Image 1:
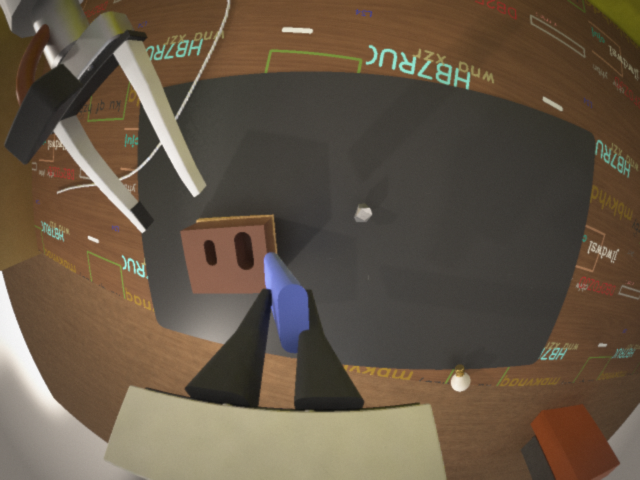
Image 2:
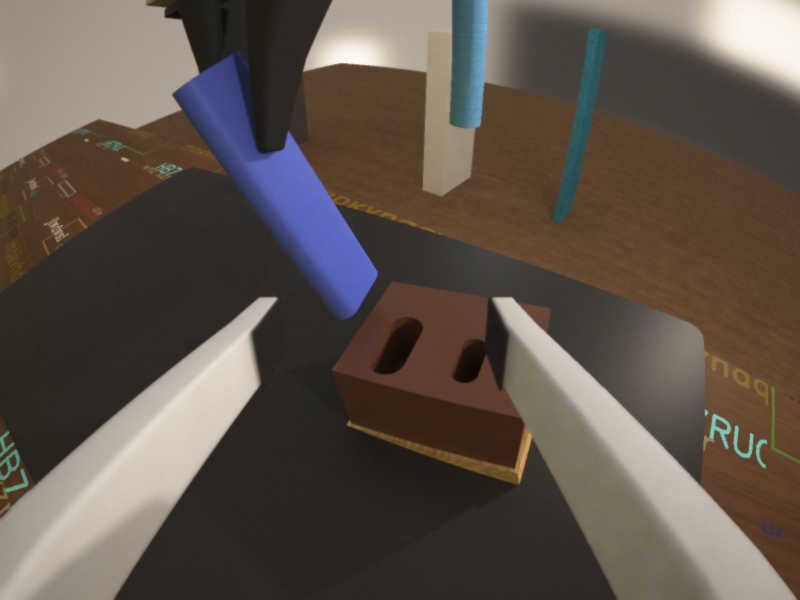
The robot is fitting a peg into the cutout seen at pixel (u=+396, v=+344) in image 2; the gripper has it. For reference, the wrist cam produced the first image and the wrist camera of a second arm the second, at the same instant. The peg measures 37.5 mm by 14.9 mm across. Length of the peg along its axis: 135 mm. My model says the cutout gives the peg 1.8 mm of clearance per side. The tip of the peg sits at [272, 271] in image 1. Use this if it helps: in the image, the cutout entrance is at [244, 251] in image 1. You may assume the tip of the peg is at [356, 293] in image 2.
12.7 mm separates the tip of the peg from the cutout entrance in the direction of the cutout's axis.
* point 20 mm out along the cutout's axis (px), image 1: [238, 257]
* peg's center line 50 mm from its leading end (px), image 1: [277, 282]
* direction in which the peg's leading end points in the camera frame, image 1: [-0.25, -0.07, 0.97]
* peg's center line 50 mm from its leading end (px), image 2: [306, 222]
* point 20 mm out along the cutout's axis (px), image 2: [391, 314]
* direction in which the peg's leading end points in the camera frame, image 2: [0.41, 0.67, 0.62]
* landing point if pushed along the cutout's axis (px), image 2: [360, 311]
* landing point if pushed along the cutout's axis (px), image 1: [274, 266]
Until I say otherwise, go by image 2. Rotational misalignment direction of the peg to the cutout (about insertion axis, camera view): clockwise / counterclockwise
clockwise
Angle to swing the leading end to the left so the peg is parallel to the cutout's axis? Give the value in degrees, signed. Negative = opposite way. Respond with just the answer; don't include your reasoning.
18.2
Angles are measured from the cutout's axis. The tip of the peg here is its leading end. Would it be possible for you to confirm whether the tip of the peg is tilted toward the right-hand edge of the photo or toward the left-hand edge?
It is tilted toward the right-hand edge.
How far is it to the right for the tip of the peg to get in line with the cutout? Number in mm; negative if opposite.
14.8
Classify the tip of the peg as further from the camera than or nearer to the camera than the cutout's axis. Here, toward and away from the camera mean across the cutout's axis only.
further
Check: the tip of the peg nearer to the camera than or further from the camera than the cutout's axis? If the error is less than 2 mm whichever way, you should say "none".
further
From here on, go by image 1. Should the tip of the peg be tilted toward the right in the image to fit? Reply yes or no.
yes
